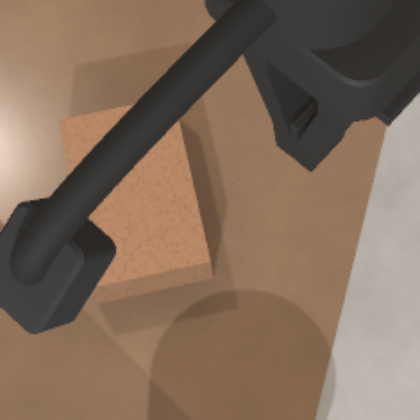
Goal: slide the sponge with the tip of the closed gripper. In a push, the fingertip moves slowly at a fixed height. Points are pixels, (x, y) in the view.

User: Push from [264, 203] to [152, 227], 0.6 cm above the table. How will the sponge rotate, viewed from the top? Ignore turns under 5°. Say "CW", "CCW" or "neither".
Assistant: CW
